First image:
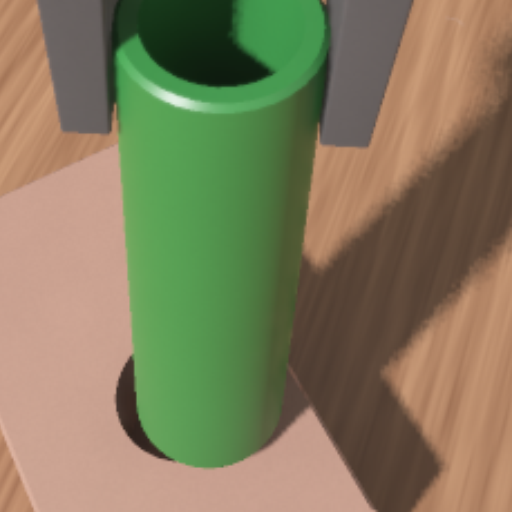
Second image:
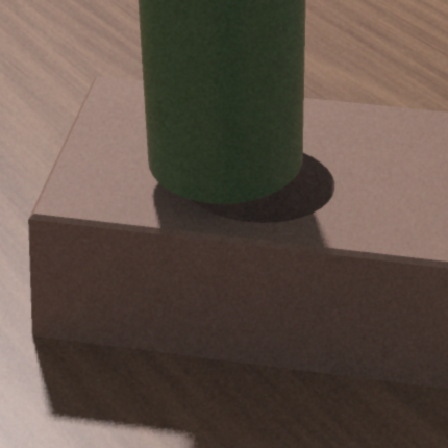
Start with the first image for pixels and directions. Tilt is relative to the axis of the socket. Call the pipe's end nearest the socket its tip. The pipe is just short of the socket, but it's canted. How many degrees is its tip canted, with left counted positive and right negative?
+6.0°
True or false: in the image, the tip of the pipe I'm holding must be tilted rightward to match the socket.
True
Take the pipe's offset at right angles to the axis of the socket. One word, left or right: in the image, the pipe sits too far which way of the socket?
right
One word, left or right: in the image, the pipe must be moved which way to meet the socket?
left
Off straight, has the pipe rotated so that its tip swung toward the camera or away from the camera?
Away from the camera
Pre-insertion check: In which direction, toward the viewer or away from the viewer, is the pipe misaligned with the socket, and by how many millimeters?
Toward the viewer, 4.3 mm
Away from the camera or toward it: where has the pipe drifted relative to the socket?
Toward it
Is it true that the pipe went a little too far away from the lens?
No
